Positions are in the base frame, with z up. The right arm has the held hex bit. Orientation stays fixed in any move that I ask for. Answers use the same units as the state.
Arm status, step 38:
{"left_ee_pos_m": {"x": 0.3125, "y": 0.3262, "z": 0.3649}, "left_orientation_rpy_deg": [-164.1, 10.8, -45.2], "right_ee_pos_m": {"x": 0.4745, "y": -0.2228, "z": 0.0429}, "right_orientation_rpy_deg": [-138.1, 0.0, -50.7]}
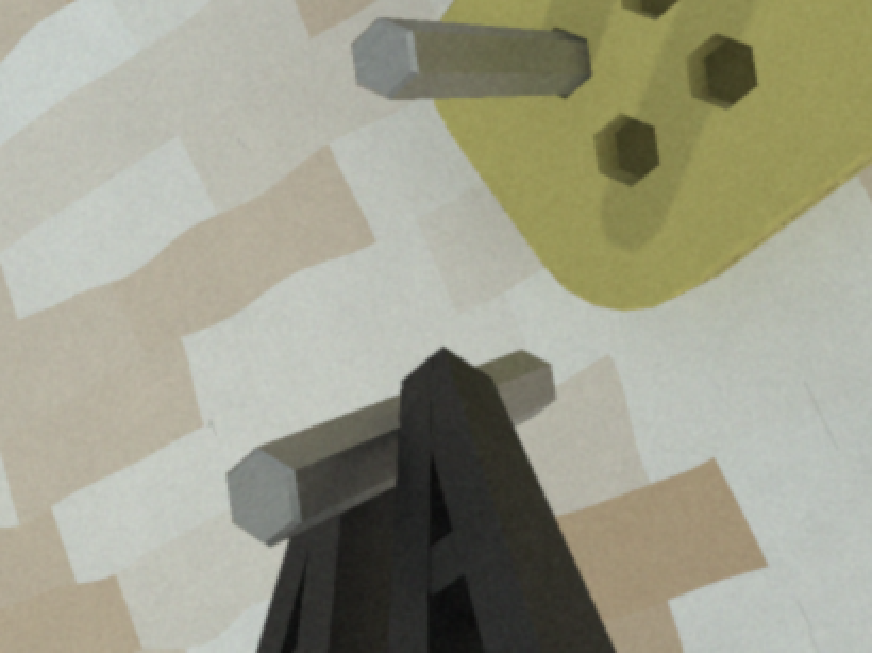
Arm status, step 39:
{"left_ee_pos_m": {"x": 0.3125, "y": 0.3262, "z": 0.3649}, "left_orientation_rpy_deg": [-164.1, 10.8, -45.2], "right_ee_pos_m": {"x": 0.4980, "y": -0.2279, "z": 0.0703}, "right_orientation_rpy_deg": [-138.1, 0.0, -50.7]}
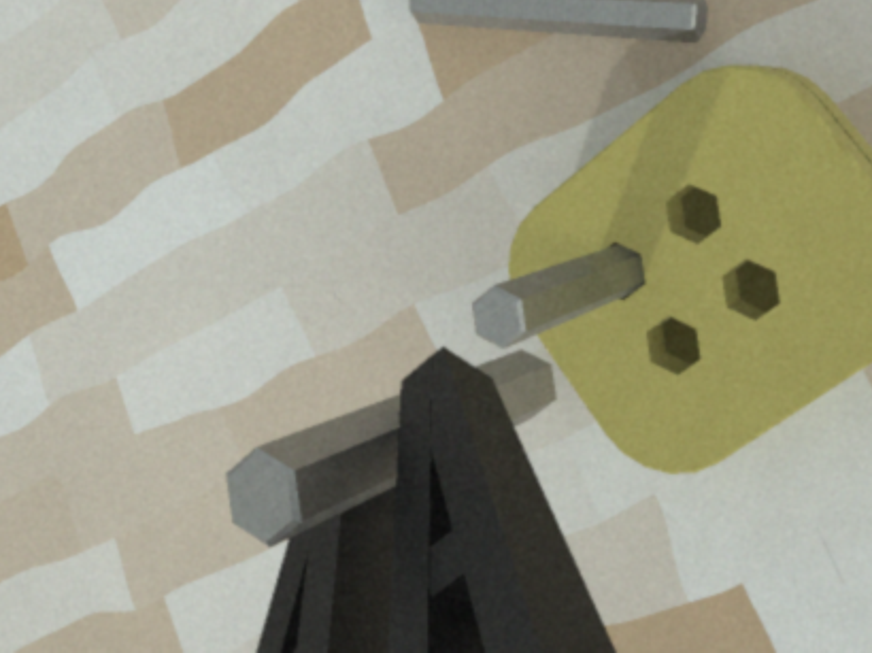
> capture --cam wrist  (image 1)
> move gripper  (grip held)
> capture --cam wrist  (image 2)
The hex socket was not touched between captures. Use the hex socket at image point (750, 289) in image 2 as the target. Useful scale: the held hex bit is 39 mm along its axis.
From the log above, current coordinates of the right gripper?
{"x": 0.4980, "y": -0.2279, "z": 0.0703}

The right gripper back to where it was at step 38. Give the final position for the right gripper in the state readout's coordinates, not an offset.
{"x": 0.4745, "y": -0.2228, "z": 0.0429}
